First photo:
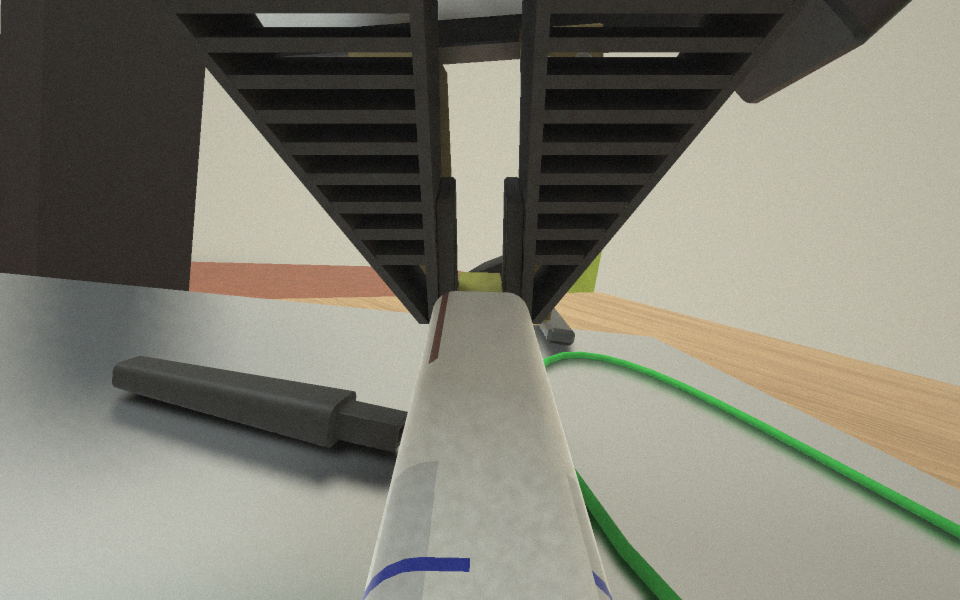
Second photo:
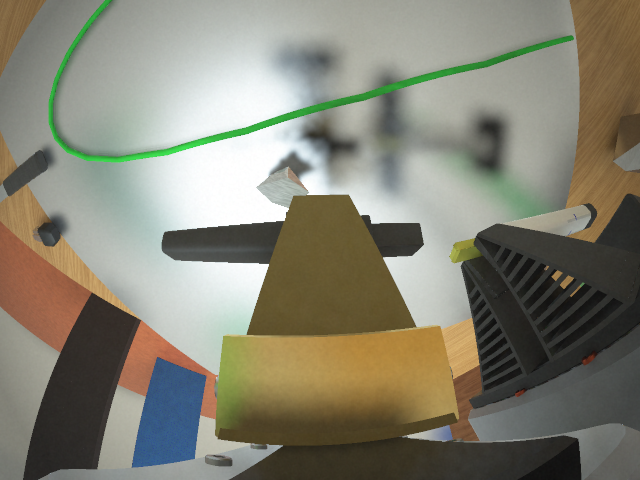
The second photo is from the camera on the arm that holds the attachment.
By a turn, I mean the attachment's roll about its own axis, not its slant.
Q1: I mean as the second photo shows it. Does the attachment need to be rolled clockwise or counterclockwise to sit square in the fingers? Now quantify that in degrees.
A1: counterclockwise, 18°
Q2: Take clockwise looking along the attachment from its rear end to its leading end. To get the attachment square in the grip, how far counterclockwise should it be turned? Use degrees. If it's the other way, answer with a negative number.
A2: +18
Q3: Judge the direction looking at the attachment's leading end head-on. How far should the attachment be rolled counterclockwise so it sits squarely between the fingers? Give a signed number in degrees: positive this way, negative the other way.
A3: -18
